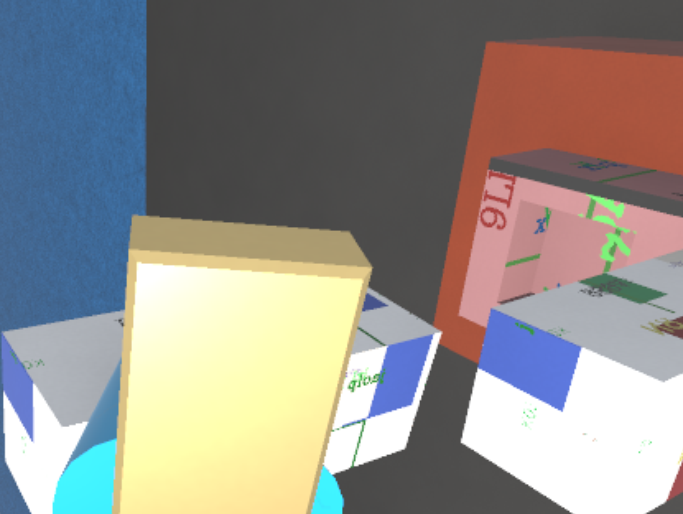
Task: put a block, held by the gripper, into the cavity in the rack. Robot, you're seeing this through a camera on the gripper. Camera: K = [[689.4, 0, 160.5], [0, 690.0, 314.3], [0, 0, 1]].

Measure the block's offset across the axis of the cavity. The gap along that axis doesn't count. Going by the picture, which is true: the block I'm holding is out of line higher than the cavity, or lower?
lower
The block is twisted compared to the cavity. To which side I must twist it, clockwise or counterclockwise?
Counterclockwise
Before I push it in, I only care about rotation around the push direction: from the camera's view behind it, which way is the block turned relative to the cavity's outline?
Clockwise
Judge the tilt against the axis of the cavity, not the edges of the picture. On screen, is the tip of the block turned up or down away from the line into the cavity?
down
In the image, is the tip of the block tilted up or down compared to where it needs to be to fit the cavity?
down
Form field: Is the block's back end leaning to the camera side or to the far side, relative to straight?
The back end leans 2° to the camera side.
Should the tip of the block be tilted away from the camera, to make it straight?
No
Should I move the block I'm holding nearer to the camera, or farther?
I should move it nearer.
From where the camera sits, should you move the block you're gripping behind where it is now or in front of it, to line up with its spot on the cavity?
In front
